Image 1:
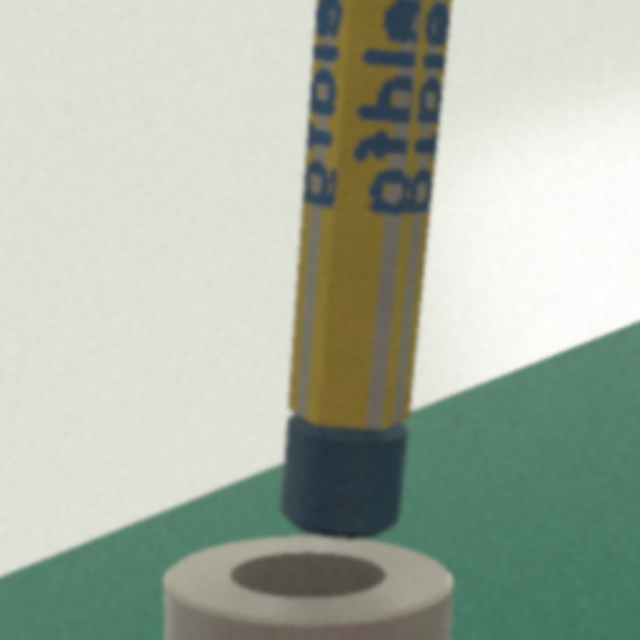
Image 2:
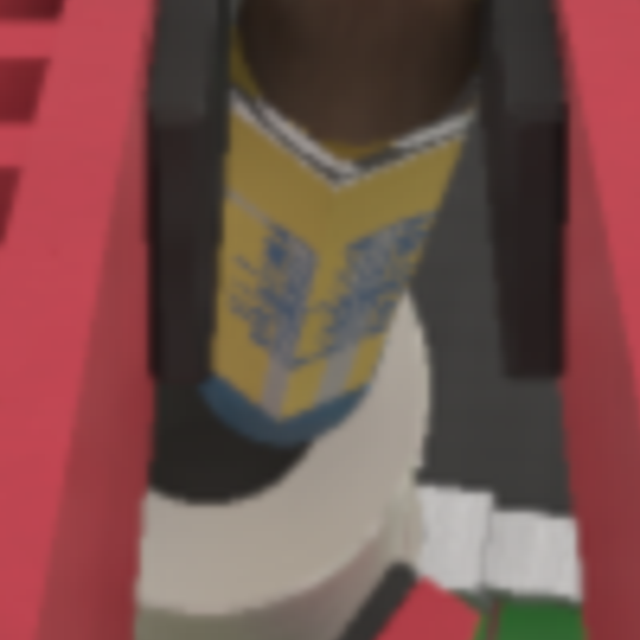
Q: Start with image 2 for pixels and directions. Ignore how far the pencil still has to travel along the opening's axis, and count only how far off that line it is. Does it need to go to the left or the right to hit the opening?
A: left
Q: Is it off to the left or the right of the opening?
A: right
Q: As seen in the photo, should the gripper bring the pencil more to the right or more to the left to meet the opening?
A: It should bring it more to the left.
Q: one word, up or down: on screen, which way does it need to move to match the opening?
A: down
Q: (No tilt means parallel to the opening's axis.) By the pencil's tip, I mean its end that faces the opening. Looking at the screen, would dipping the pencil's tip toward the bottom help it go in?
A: Yes
